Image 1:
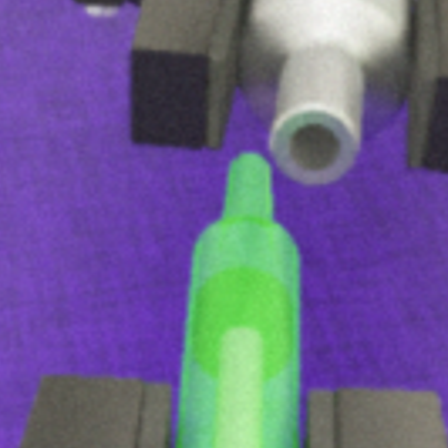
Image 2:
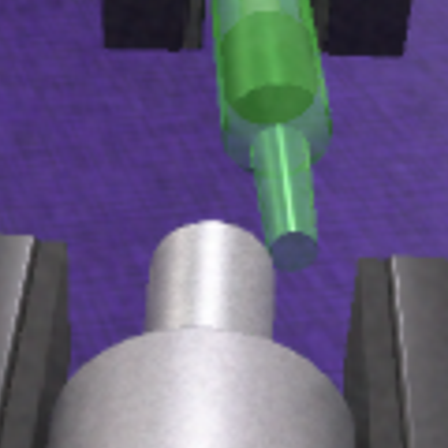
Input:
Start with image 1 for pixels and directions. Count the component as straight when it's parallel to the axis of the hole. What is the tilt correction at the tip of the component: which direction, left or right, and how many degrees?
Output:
Right, 4°

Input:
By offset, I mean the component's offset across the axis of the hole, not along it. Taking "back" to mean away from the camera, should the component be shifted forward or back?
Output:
forward

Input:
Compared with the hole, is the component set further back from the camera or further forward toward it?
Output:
Further back

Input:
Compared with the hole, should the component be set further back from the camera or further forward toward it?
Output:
Further forward

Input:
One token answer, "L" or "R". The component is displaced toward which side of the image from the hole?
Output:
L
